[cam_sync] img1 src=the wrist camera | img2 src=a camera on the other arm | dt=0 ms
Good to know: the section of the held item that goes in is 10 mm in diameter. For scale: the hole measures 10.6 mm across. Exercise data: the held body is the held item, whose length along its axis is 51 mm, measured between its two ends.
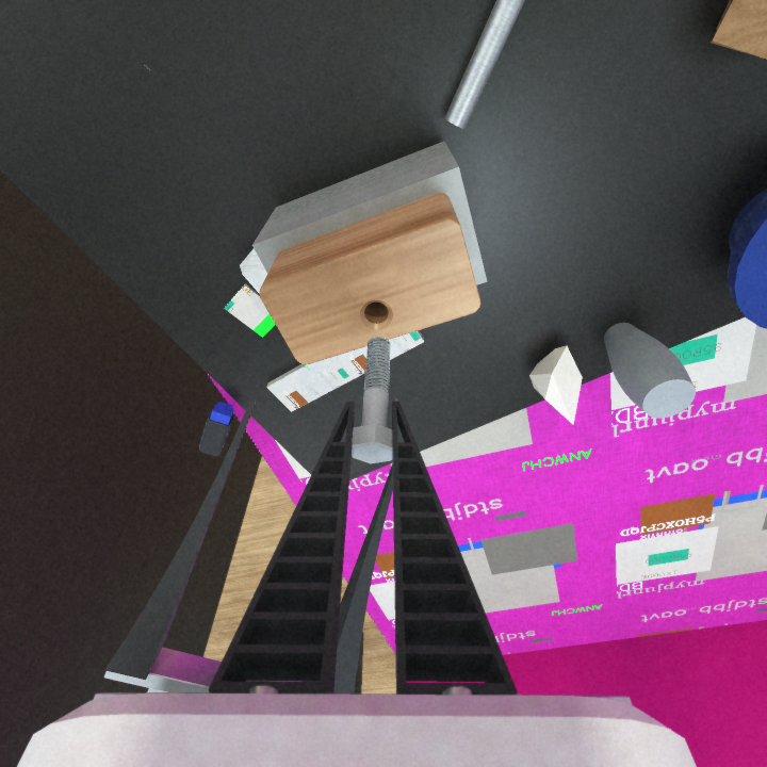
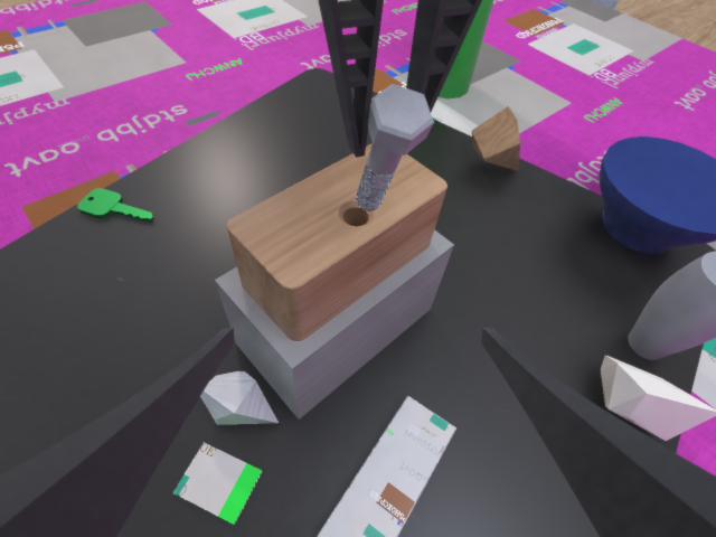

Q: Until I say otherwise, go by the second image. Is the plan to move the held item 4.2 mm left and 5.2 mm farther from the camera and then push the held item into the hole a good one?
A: No. Tilt the held item's rear end 7° left and 18° farther from the camera, pivoting on its tip. Then make that move, and push it straight in.
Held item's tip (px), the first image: [379, 343]
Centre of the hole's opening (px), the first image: [376, 315]
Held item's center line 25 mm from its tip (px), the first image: [376, 393]
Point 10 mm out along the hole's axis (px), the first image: [376, 326]
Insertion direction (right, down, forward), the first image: [0.00, -0.60, 0.80]
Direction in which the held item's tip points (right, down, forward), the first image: [0.04, -0.83, 0.56]
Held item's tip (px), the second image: [368, 199]
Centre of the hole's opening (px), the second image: [356, 213]
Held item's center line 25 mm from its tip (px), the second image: [382, 163]
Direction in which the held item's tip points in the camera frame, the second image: [-0.15, 0.32, 0.94]
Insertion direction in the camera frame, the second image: [-0.06, 0.61, 0.79]
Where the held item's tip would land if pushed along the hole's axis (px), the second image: [365, 223]
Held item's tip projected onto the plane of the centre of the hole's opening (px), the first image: [379, 328]
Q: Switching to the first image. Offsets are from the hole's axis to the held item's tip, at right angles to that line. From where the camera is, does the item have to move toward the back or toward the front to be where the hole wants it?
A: front
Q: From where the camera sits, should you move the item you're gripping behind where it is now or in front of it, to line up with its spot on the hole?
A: In front
